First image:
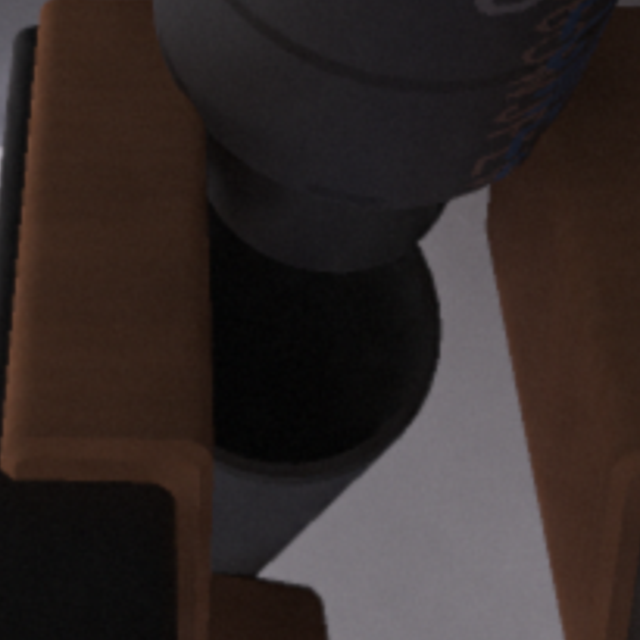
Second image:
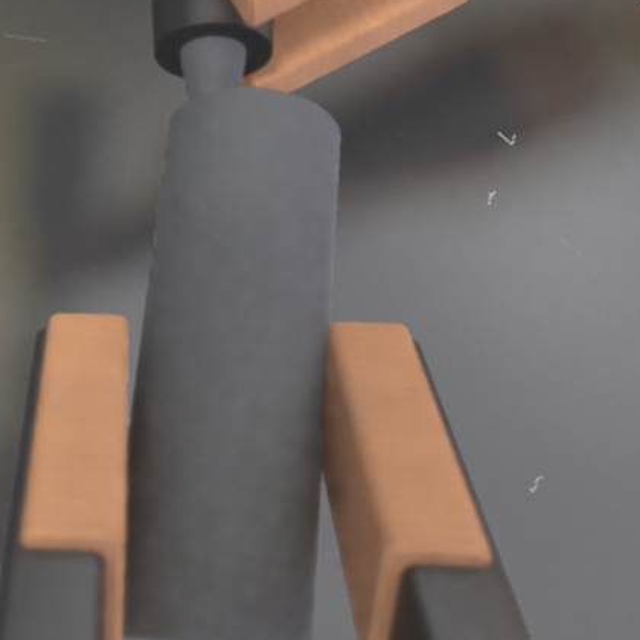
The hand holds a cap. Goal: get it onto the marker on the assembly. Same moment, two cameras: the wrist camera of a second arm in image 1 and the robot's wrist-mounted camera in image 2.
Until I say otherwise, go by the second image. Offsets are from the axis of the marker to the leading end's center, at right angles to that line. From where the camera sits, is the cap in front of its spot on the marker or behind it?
in front

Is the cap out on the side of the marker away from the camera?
No

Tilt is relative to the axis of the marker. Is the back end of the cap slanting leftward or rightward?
It slants leftward.

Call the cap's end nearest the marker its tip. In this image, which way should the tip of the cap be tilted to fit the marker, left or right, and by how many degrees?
Left, 5.6 degrees

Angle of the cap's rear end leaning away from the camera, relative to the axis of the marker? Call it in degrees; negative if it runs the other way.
-4.6

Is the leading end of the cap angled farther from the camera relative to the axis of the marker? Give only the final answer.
Yes

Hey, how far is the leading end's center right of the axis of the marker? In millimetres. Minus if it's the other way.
4

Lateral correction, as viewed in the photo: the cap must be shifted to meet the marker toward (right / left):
Left

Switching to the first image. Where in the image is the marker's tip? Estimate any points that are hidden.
(301, 224)

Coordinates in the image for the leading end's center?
(277, 309)

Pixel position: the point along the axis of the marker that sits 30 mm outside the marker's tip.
(239, 421)

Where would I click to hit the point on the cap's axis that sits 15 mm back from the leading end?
(224, 384)

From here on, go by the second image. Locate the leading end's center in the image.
(253, 131)

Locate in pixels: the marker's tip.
(213, 127)

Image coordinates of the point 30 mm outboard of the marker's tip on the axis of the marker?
(214, 404)

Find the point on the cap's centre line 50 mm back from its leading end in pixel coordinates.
(206, 629)

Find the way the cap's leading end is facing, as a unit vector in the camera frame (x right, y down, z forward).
[0.15, -0.89, 0.43]

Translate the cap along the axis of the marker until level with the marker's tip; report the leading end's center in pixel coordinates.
(253, 121)

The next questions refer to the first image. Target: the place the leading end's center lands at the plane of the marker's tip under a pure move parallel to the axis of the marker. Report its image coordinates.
(279, 300)

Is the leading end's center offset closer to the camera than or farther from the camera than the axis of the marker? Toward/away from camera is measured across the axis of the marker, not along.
Closer
